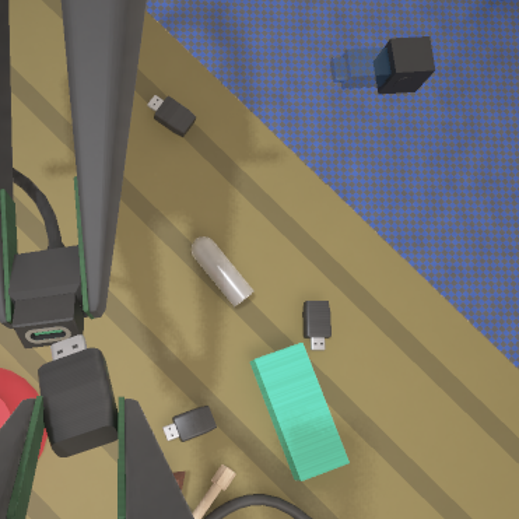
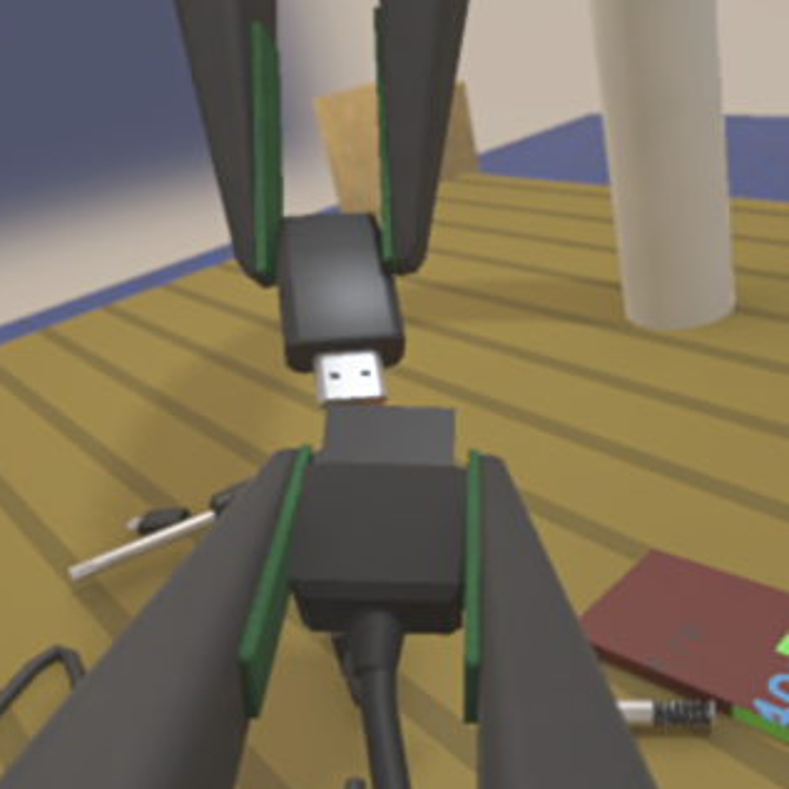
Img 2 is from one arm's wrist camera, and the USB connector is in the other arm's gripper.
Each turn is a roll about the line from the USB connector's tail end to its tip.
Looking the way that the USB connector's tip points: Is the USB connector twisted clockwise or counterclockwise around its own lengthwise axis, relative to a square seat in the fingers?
Counterclockwise
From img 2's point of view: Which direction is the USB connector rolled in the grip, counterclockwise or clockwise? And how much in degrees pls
Clockwise, 17°
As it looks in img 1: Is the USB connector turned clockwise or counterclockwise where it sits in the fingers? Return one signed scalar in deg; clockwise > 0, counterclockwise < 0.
-17
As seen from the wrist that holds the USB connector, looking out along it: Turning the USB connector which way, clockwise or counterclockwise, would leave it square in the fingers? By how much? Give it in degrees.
Clockwise, 17°
